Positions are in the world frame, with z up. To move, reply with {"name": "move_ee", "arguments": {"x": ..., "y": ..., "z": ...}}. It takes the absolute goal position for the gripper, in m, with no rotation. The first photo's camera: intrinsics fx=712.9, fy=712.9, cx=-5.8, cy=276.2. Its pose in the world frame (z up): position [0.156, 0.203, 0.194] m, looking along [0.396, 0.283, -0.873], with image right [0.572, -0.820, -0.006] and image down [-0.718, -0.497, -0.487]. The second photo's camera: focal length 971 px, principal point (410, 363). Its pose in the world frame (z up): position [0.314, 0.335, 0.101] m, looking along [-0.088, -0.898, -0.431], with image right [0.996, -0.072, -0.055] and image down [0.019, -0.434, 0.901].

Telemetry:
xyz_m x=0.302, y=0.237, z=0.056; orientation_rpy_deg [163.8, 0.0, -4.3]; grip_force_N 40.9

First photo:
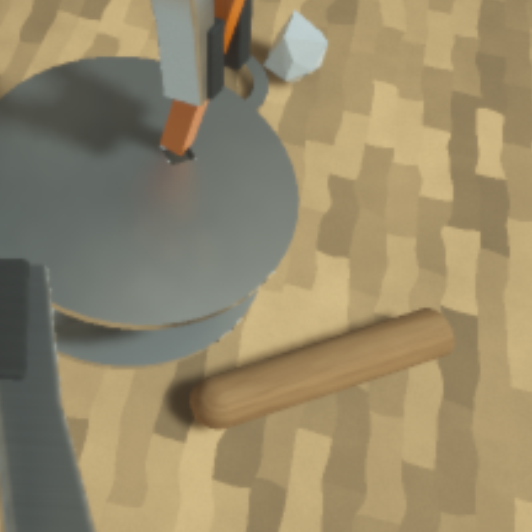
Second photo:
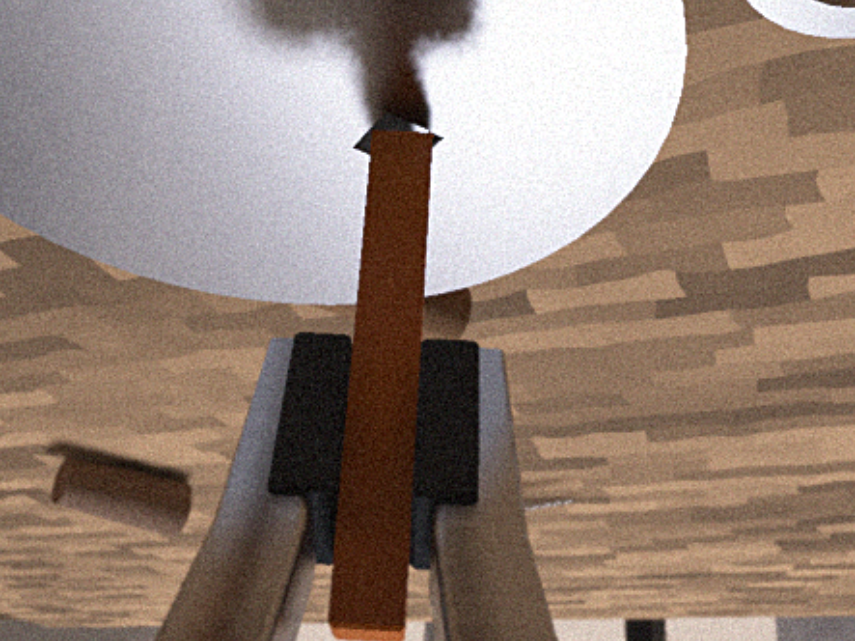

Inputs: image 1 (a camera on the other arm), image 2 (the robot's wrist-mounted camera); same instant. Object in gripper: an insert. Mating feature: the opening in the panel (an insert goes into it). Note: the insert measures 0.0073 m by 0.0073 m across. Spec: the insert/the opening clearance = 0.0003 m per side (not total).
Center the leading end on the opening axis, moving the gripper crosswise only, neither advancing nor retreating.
{"name": "move_ee", "arguments": {"x": 0.301, "y": 0.236, "z": 0.056}}
